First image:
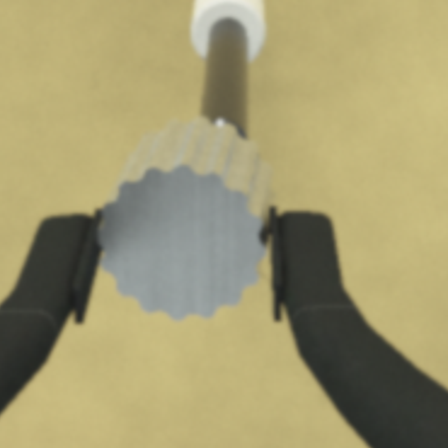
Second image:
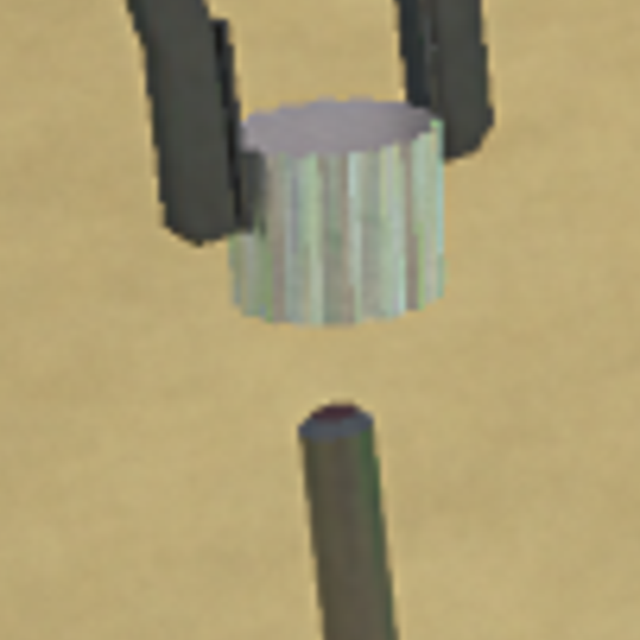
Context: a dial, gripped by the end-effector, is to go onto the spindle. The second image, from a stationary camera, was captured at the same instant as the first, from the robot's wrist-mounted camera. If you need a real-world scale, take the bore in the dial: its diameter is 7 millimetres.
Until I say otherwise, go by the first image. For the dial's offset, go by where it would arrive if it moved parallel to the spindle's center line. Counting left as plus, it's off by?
2.6 mm
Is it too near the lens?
No
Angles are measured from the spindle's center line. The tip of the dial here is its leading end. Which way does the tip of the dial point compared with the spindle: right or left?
Right
